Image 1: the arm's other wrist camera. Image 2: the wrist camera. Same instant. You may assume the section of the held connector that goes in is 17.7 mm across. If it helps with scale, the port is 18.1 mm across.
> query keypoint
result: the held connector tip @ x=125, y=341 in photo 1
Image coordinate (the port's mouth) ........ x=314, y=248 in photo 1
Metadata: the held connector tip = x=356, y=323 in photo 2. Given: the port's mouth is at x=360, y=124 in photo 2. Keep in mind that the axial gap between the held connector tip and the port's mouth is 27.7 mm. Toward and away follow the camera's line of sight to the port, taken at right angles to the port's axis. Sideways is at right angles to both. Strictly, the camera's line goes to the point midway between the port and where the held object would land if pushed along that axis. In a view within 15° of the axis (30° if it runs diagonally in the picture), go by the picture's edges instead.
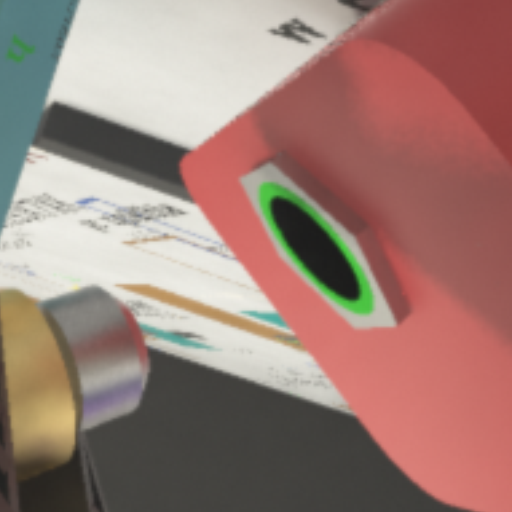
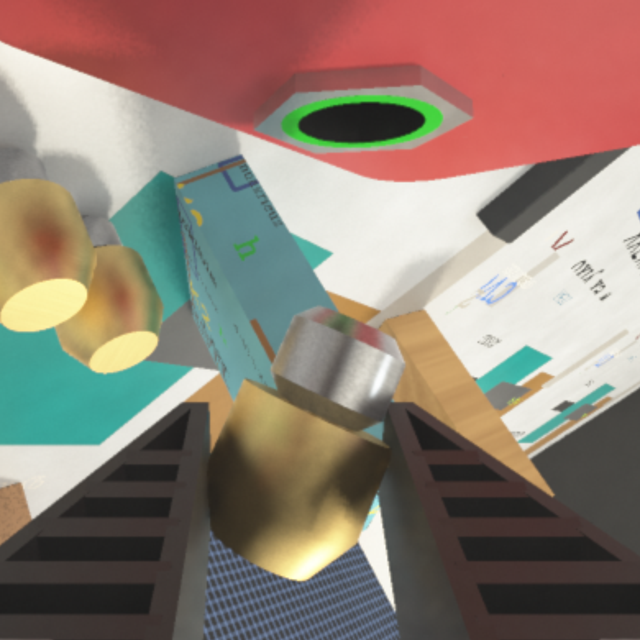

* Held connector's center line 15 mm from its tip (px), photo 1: x=26, y=377
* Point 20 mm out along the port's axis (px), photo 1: x=206, y=340
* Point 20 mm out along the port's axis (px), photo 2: x=365, y=262
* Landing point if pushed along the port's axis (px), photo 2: x=351, y=143
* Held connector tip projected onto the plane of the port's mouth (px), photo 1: x=272, y=219
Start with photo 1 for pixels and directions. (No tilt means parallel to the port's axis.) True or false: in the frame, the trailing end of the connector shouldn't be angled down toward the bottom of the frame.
False
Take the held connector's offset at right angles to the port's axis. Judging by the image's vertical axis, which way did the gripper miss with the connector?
Up
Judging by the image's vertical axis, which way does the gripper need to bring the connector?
Down
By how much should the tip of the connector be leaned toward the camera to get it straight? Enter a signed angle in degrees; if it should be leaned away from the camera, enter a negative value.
17°
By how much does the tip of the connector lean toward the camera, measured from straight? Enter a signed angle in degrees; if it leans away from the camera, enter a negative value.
-17°
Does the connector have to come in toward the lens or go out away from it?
in
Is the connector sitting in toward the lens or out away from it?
out
